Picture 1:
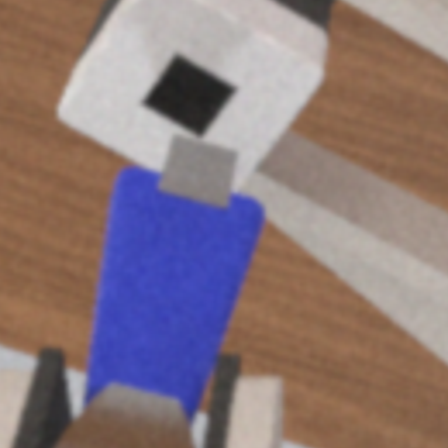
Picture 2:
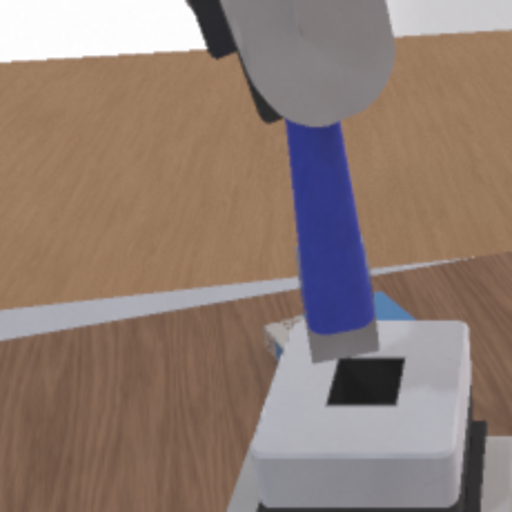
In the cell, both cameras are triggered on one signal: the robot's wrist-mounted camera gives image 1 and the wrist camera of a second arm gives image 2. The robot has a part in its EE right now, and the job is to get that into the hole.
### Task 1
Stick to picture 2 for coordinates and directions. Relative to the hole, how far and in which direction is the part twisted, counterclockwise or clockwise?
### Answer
It's twisted 16° counterclockwise.
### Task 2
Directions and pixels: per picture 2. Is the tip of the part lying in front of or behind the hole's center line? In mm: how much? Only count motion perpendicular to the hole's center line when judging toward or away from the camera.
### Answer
In front, 2.8 mm
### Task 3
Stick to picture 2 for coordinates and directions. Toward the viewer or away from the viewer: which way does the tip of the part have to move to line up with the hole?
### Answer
Away
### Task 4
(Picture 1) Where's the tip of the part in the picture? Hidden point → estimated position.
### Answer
(198, 167)
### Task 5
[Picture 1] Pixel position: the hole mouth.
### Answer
(189, 96)
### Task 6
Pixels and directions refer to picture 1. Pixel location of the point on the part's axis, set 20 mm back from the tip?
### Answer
(166, 297)
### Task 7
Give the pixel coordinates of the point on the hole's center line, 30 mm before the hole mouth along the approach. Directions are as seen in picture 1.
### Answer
(139, 279)
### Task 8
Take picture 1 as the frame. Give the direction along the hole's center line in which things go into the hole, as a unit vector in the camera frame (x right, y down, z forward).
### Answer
[0.03, -0.42, 0.91]
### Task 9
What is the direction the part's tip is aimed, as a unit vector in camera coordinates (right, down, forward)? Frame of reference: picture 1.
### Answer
[0.03, -0.42, 0.91]
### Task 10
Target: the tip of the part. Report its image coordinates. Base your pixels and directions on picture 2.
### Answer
(343, 337)
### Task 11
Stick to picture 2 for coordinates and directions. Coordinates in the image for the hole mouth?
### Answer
(366, 381)
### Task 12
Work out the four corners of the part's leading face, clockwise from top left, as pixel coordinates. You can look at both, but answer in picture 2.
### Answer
(307, 322), (371, 310), (380, 352), (312, 365)
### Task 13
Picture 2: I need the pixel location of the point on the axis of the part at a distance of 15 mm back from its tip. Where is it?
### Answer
(325, 215)
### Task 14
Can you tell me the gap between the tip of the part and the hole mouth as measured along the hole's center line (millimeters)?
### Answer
9.2 mm
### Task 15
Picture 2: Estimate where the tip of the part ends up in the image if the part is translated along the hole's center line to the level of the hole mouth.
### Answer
(352, 402)
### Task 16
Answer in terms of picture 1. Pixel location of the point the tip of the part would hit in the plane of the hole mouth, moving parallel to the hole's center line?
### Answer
(210, 118)
